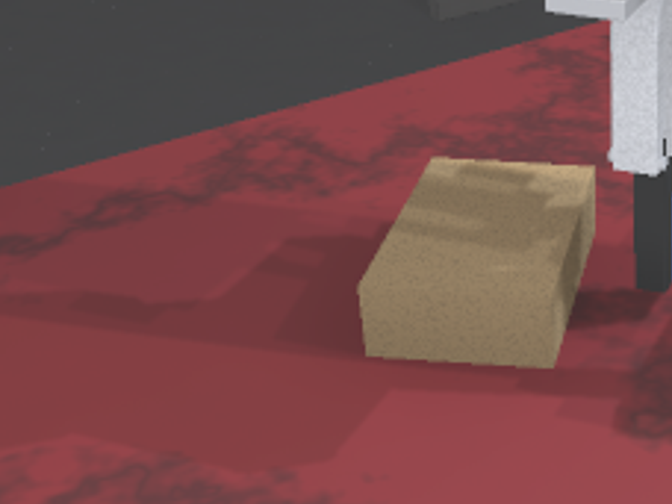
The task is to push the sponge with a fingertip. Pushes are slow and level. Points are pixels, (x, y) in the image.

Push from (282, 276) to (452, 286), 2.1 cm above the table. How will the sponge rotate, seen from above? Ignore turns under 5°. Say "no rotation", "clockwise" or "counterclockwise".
counterclockwise

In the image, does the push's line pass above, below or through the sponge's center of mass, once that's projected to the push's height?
Below it

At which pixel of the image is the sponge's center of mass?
(488, 255)

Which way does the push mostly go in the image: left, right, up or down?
right
